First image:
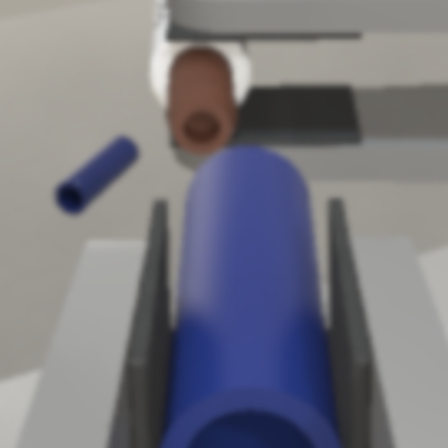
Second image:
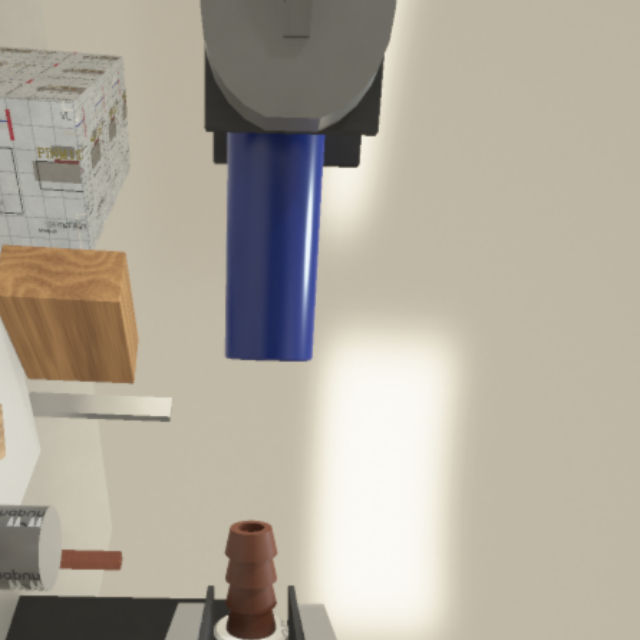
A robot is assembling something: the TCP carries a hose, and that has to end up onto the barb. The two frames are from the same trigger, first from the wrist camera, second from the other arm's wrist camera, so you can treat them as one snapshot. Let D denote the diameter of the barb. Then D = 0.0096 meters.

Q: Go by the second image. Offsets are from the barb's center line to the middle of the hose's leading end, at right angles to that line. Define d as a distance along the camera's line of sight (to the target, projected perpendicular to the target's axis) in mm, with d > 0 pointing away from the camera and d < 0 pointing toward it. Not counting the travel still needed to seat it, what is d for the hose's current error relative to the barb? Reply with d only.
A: -4.8
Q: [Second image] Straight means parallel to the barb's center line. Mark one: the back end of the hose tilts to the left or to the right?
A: right
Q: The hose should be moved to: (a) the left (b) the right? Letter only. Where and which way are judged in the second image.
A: a
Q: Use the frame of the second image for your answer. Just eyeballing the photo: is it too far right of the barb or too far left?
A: It's too far right.
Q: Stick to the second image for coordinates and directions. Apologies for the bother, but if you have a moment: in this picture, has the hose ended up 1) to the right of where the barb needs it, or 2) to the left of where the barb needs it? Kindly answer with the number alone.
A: 1
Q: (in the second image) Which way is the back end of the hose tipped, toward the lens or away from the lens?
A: Away from the lens
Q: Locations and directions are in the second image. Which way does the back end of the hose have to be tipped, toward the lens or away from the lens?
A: Toward the lens
